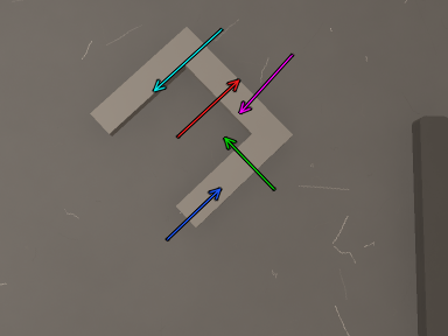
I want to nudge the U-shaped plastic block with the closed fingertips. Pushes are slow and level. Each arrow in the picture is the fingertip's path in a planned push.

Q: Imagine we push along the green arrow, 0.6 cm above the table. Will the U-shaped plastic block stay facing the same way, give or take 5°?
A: Yes.
